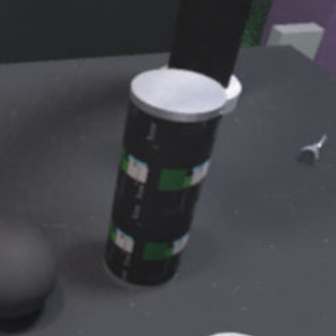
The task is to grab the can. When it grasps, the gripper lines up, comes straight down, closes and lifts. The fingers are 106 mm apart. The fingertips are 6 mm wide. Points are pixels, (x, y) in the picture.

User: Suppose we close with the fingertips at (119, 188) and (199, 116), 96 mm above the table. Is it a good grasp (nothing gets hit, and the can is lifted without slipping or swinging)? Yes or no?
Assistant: Yes
